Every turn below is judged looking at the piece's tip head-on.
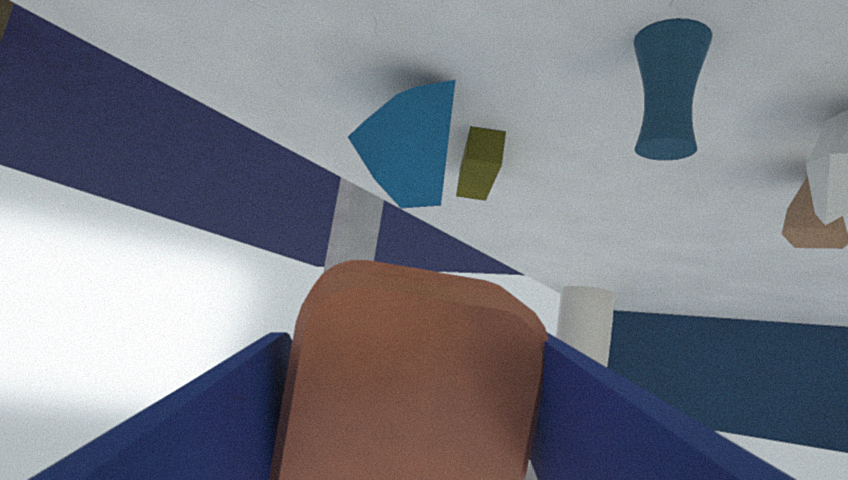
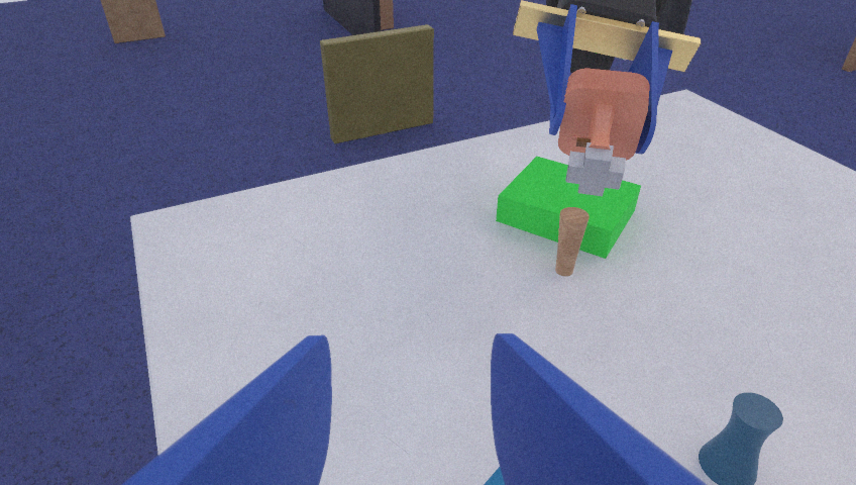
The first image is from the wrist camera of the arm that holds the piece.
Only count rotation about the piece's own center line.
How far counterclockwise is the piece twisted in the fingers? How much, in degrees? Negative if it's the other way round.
11
